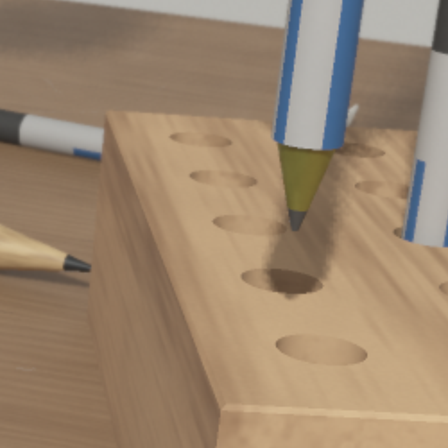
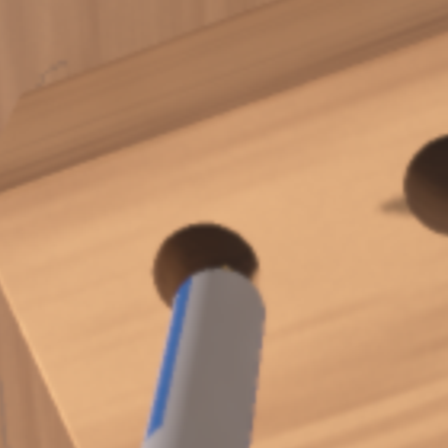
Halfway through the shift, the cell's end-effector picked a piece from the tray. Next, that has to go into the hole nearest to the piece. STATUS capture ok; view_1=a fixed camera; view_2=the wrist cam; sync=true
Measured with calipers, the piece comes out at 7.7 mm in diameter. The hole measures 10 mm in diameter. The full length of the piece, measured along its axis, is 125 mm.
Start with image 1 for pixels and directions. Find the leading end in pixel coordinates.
(294, 230)
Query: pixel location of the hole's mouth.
(321, 349)
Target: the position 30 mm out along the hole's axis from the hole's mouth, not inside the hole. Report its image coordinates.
(361, 74)
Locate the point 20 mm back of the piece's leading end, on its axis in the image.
(320, 44)
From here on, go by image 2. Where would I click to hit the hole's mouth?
(206, 273)
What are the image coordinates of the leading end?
(226, 269)
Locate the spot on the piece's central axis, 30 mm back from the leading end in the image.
(201, 414)
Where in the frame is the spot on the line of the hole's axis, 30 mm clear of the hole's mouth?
(180, 408)
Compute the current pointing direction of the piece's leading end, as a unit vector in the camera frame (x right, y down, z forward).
[0.04, -0.38, 0.92]
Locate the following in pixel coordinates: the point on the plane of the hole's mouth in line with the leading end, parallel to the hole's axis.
(234, 222)
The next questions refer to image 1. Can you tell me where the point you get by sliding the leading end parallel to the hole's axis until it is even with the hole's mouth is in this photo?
(280, 334)
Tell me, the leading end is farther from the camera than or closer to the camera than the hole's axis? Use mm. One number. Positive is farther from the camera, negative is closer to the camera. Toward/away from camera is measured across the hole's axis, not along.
3.3
